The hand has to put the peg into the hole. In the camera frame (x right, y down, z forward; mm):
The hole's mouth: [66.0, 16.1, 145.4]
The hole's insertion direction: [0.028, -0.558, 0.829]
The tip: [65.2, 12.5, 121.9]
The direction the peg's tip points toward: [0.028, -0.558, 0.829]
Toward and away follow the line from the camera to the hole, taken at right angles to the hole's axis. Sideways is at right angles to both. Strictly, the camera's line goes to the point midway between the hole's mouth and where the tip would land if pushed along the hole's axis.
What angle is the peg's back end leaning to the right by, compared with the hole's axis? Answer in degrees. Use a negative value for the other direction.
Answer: 0

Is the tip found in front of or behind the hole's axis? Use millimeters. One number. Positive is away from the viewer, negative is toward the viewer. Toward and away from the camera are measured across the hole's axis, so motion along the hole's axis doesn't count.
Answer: -13.2

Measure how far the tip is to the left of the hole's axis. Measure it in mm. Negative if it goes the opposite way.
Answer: -9.2
